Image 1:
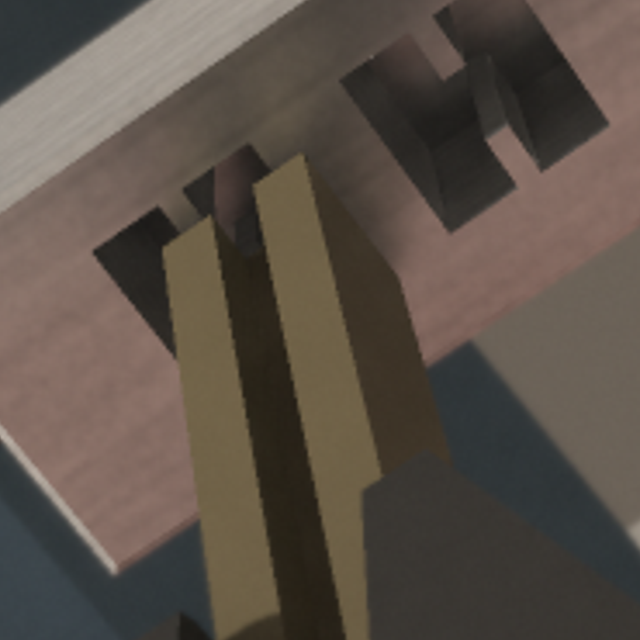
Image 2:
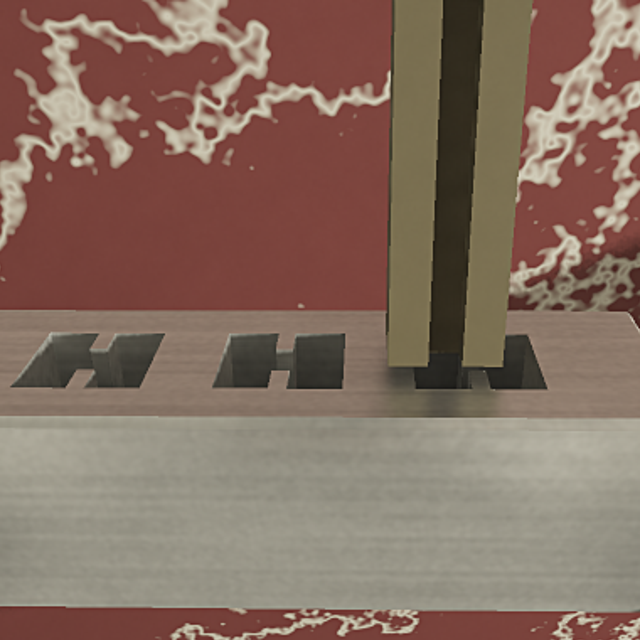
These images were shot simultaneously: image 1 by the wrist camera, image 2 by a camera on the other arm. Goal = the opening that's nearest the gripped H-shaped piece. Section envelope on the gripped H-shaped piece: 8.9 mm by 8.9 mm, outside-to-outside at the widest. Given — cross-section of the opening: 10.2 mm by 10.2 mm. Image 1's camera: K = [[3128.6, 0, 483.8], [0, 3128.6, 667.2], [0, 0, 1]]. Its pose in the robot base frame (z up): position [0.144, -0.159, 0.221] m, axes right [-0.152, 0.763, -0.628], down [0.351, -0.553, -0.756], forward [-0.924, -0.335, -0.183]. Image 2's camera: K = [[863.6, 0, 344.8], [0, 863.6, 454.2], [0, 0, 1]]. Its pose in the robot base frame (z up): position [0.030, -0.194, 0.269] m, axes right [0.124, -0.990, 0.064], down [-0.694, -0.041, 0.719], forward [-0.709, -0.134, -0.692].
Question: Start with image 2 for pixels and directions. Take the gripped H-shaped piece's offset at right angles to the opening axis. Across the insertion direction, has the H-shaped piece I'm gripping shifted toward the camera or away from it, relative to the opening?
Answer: It has shifted away from the camera.
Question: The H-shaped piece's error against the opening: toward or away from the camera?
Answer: Away
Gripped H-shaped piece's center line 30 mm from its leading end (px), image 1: (342, 547)
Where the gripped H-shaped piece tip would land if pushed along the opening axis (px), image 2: (440, 354)
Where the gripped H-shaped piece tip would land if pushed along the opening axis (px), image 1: (281, 259)
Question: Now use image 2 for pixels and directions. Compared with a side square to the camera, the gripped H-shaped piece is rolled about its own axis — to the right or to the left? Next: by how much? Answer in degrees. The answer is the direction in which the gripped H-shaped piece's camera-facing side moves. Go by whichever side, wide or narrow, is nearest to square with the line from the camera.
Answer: Right, 5.2°
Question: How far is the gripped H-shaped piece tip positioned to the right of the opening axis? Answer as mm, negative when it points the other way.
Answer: -3
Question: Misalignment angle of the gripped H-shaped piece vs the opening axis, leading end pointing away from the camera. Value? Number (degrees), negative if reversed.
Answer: -6.0
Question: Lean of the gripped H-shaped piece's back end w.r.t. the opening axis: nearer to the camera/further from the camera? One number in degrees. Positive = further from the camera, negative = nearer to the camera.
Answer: 6.0
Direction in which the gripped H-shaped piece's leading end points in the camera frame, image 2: [0.00, 0.90, 0.45]
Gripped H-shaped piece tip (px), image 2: (440, 347)
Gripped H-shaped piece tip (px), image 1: (281, 263)
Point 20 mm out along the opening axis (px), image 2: (495, 100)
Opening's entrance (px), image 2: (474, 360)
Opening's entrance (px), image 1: (227, 272)
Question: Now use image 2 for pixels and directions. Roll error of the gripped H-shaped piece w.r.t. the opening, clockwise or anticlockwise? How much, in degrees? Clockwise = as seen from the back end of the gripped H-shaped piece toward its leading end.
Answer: 0.0°
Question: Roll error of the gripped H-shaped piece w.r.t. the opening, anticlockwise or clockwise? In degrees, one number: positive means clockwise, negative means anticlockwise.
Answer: 0.0
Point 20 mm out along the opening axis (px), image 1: (233, 418)
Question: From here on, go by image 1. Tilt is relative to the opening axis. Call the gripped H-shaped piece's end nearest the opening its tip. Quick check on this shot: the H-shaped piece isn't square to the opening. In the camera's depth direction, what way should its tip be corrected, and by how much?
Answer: Away from the camera, 5.2°
